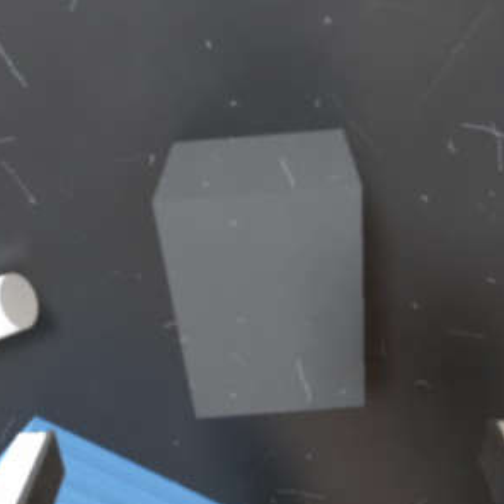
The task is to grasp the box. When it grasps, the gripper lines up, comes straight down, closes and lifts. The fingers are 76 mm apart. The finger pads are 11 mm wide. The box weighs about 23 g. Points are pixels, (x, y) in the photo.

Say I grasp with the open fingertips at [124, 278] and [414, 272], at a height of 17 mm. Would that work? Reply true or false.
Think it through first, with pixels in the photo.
Way in: clear.
The fingers overlap it by 15 mm from their tips.
Width at the pads: 44 mm
Once gripped, the pads press on it head-on.
Weight: about 23 g
Center of mass: [269, 274], 0 mm horizontally from the middle of where it's gripped
The pads can hold that.
Answer: true
